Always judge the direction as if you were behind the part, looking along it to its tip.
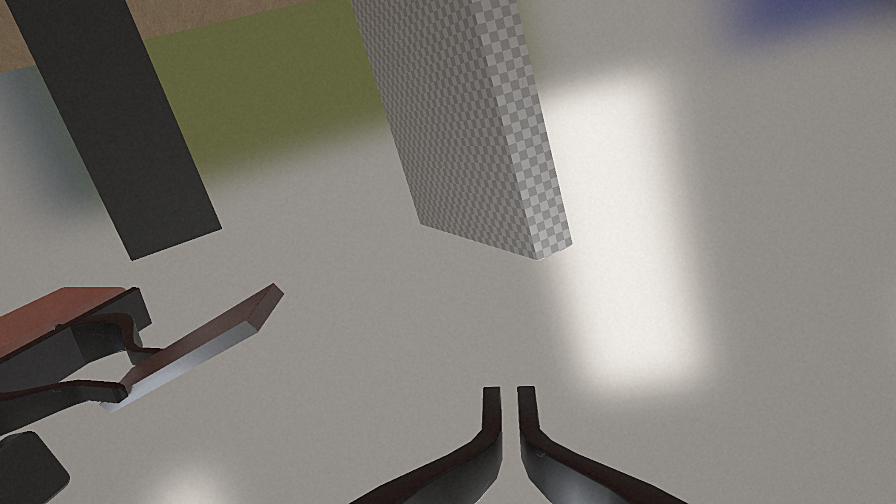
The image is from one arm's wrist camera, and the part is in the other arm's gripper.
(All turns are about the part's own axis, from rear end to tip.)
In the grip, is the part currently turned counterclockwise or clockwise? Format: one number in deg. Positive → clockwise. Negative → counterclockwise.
13

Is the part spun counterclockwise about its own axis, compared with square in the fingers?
no
